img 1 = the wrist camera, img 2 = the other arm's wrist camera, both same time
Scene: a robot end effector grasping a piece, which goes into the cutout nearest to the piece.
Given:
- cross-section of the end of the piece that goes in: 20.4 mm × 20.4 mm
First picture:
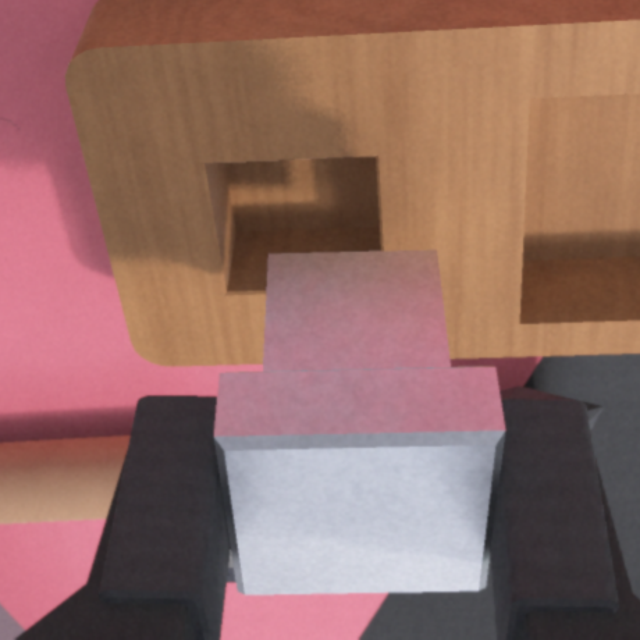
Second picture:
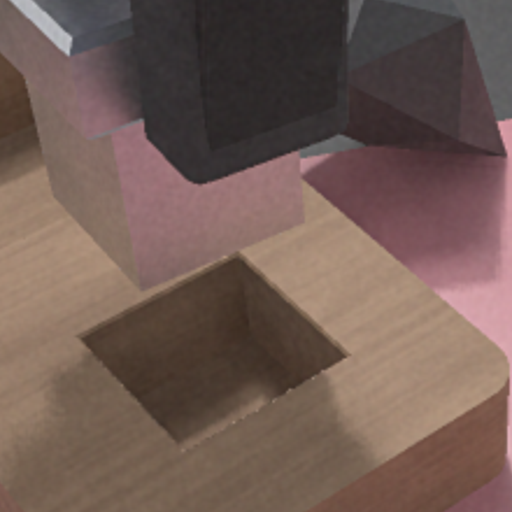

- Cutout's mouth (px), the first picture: (297, 229)
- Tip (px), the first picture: (353, 311)
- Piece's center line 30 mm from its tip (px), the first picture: (360, 510)
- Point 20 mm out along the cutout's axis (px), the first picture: (288, 330)
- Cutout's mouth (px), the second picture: (212, 345)
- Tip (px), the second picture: (178, 209)
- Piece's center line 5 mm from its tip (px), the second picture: (172, 171)
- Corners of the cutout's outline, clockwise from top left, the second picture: (79, 336), (237, 253), (347, 354), (184, 448)
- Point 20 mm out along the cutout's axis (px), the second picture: (186, 211)
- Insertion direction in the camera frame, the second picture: [0.00, 0.60, 0.80]
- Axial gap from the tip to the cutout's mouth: 14 mm
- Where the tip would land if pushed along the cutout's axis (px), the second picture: (196, 299)
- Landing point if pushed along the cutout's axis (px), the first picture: (354, 242)
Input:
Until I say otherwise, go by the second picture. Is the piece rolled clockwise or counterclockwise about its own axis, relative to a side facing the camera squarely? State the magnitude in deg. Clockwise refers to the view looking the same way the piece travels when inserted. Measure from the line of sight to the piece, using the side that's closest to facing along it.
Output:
Counterclockwise, 24.3°
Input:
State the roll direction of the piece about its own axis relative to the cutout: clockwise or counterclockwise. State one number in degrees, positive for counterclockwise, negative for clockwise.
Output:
-2.8
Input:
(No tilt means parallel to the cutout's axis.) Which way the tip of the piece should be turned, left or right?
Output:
It should be turned to the right.
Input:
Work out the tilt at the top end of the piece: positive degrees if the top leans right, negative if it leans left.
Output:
+1.9°
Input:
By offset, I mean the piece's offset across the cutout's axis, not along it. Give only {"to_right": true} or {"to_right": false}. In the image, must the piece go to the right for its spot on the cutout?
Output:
{"to_right": true}
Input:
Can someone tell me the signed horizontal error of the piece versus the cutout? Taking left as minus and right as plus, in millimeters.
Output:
-1 mm
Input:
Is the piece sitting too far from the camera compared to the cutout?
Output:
Yes
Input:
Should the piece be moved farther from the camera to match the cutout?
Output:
No
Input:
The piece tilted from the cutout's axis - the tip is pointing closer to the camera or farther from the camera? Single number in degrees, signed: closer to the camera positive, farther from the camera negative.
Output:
3.2
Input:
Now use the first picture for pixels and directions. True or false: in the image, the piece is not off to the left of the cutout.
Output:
True
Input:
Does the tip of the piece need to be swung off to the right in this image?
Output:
Yes.
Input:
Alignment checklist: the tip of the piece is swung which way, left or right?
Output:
left
